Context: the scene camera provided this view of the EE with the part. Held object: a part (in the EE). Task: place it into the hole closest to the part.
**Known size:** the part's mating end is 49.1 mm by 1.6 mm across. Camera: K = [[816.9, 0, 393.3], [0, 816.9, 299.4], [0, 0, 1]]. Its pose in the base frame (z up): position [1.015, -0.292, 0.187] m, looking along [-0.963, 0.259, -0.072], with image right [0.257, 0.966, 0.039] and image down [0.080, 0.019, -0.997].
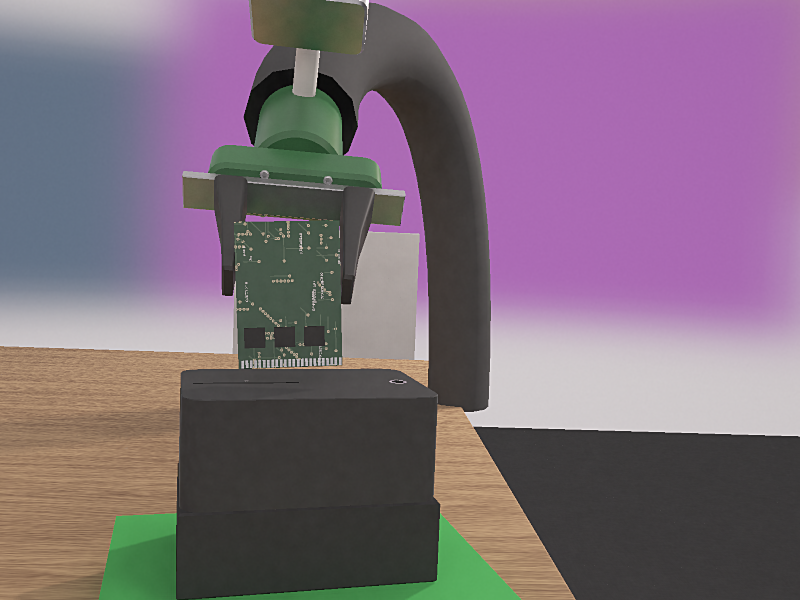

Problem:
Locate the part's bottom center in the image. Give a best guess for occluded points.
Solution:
(290, 367)
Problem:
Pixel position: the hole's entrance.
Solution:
(247, 382)
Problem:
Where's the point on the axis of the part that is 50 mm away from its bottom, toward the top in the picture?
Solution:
(288, 262)
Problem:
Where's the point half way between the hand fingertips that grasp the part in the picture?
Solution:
(287, 286)
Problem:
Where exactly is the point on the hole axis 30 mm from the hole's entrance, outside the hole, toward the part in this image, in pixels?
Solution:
(248, 320)
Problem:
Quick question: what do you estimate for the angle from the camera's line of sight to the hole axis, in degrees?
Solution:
79.8°
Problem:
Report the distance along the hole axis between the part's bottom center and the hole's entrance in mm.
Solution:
8 mm
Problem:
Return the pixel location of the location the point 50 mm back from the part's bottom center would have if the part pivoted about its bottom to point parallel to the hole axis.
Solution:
(294, 262)
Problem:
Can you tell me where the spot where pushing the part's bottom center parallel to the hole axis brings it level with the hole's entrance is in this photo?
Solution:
(290, 384)
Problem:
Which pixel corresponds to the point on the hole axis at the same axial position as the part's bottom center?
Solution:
(247, 365)
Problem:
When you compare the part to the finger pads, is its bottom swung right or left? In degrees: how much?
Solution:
Right, 5.6°
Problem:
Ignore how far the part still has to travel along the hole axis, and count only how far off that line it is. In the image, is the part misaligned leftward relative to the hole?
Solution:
No
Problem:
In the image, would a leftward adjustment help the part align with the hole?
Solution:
Yes
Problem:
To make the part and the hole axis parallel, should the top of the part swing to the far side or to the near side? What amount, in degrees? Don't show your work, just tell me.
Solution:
Far side, 0.5°
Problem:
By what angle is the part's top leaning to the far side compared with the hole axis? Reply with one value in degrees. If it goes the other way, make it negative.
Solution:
-0.5
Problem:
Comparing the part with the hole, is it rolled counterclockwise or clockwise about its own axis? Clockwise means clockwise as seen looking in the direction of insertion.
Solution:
Clockwise
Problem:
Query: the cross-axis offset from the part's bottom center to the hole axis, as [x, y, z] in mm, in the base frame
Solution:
[-4.1, -20.1, 0.0]
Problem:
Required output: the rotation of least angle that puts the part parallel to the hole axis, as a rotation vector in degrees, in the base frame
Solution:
[-3, 0, 0]
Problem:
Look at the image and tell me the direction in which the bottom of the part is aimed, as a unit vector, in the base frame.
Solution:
[0.00, 0.06, -1.00]
